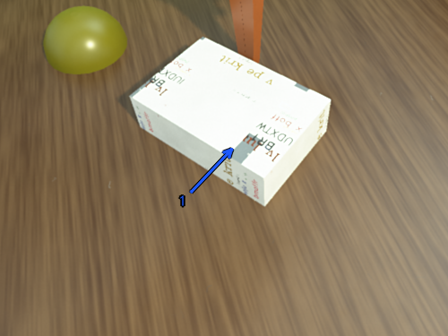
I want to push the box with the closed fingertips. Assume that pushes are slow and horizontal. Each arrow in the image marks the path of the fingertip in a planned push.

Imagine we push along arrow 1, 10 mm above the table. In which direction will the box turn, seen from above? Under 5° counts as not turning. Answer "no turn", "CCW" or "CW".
CCW
